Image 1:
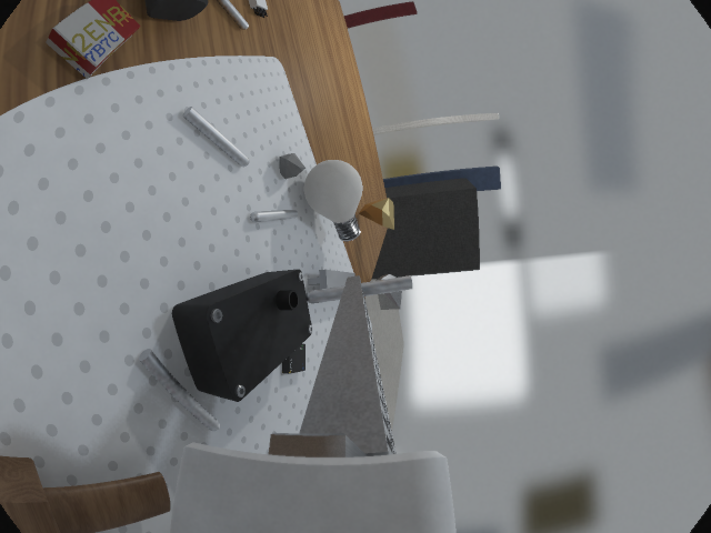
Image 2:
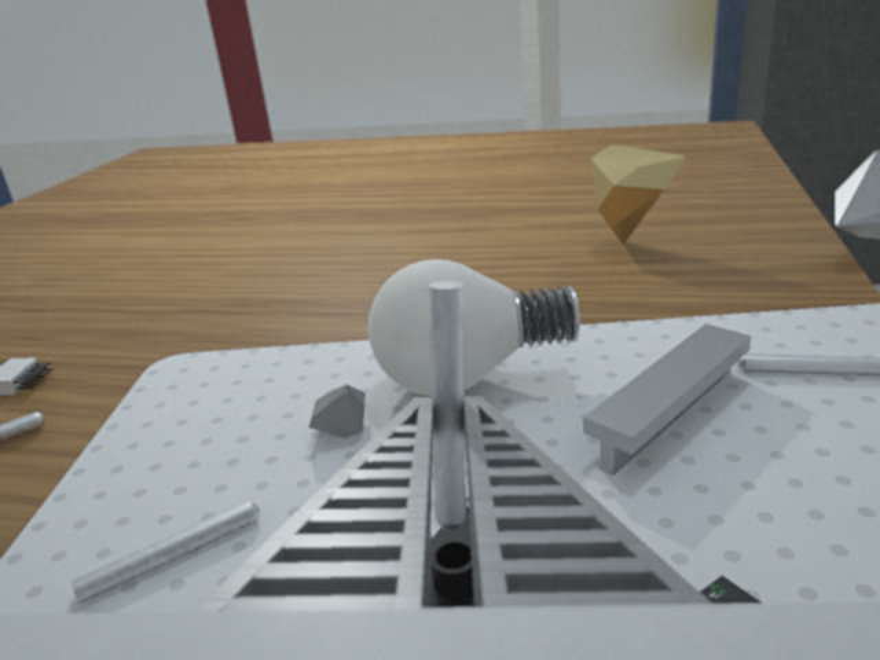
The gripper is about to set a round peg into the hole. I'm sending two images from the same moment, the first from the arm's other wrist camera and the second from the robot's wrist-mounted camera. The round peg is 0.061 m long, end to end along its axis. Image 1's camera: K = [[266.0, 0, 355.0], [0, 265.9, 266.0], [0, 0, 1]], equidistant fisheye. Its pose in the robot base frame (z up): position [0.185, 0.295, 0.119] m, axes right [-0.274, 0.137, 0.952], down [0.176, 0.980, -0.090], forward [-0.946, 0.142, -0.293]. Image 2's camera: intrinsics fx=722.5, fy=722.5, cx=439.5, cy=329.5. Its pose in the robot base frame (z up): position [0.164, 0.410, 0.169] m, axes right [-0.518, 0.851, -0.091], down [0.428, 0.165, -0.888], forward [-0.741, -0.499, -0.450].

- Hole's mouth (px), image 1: (293, 299)
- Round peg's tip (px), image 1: (306, 297)
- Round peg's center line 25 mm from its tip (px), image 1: (347, 292)
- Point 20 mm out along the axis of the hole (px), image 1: (324, 298)
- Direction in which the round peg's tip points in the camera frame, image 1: [-0.98, 0.16, 0.11]
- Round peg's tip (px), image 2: (450, 527)
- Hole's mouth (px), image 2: (453, 555)
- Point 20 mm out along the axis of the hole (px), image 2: (446, 492)
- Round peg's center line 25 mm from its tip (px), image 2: (448, 434)
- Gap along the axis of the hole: 8.1 mm
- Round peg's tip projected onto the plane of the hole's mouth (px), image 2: (453, 552)
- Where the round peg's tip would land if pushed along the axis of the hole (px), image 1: (294, 298)
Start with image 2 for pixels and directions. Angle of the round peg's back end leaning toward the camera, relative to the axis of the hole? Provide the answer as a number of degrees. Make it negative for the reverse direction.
-10
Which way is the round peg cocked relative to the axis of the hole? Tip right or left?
Left
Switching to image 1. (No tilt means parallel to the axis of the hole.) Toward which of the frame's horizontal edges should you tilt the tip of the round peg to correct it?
Toward the top edge
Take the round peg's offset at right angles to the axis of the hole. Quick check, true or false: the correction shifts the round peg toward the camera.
True
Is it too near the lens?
No
